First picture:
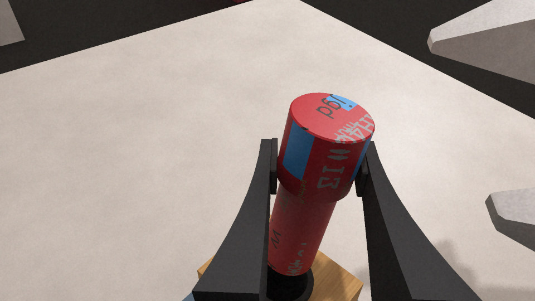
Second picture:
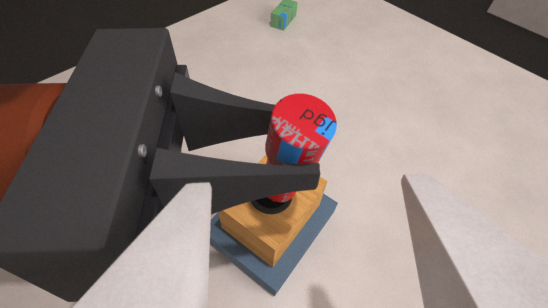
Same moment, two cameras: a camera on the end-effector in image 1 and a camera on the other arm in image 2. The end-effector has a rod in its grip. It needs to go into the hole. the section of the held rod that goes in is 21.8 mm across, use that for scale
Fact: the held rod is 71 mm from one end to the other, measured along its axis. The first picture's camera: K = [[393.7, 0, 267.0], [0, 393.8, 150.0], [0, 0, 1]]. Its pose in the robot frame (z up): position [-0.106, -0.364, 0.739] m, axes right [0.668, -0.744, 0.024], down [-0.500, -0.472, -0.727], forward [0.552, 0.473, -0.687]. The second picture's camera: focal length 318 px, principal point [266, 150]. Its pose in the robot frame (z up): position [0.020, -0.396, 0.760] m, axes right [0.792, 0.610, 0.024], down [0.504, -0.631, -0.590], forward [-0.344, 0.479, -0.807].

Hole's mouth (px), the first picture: [282, 277]
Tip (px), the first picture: [288, 253]
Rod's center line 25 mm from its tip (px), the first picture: [301, 213]
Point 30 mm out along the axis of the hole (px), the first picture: [286, 238]
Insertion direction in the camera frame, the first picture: [-0.02, 0.73, 0.69]
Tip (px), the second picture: [279, 185]
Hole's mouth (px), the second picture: [271, 192]
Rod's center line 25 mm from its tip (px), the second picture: [286, 167]
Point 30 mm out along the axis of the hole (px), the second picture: [272, 166]
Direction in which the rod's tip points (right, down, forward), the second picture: [-0.11, 0.47, 0.87]
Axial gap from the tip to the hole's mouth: 12.5 mm
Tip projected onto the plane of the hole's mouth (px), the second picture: [278, 195]
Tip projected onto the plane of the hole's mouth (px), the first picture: [286, 268]

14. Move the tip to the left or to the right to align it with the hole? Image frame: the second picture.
Left

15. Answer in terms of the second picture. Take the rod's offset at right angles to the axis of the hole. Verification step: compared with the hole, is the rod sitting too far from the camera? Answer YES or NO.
NO

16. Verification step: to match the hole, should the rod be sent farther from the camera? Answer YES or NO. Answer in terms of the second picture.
YES

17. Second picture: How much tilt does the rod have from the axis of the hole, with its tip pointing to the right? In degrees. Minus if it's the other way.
-5.7

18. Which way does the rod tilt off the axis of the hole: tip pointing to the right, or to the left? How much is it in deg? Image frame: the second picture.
5.7° left

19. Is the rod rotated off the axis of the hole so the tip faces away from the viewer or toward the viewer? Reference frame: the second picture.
Away

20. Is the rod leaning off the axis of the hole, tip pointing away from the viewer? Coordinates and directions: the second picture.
Yes
